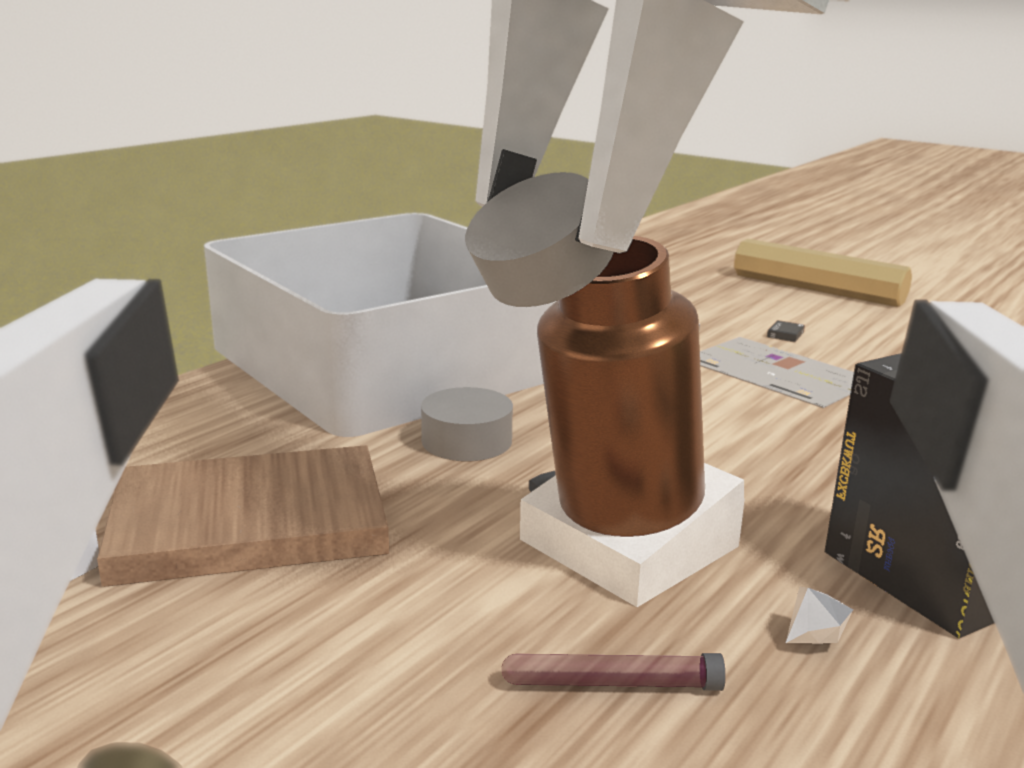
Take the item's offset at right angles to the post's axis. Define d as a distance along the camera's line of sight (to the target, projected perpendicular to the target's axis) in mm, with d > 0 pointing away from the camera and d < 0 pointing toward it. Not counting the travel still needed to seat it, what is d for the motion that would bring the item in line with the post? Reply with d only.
13.2
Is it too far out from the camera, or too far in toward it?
Too far in toward the camera, 13.2 mm.
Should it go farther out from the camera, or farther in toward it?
Farther out from the camera, 13.2 mm.
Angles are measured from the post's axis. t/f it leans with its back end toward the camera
true
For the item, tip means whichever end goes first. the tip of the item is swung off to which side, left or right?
right
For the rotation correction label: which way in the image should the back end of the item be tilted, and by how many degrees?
Right, 15°
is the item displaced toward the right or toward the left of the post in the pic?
toward the left
